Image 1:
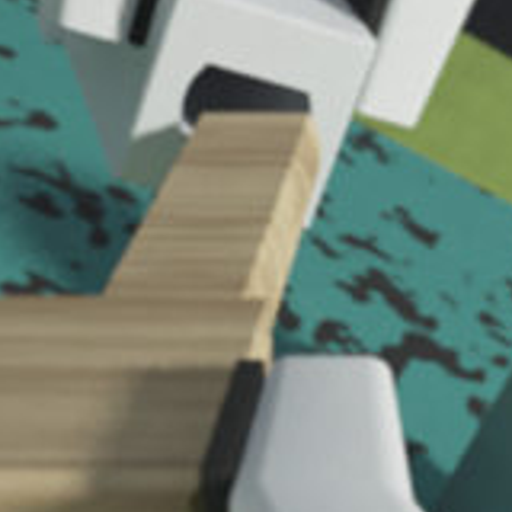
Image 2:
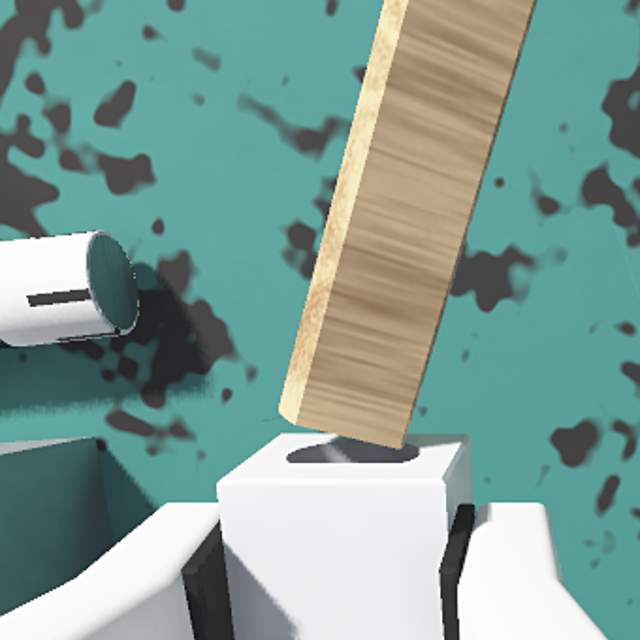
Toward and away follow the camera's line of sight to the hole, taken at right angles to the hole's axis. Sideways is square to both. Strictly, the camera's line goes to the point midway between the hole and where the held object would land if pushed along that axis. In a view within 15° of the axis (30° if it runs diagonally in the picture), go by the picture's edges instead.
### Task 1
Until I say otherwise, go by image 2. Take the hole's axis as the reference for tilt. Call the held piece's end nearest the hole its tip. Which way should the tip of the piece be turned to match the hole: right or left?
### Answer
Right
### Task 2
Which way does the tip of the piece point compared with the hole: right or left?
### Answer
Left
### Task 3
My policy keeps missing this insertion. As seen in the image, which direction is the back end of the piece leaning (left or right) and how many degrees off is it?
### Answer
Right, 19 degrees
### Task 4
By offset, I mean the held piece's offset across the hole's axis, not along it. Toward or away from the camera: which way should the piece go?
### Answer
Toward the camera
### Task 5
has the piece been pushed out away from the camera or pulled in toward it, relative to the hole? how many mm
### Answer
pushed out away from the camera, 3 mm
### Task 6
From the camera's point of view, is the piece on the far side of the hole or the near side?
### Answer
The far side
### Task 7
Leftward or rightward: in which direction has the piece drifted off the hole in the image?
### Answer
Leftward
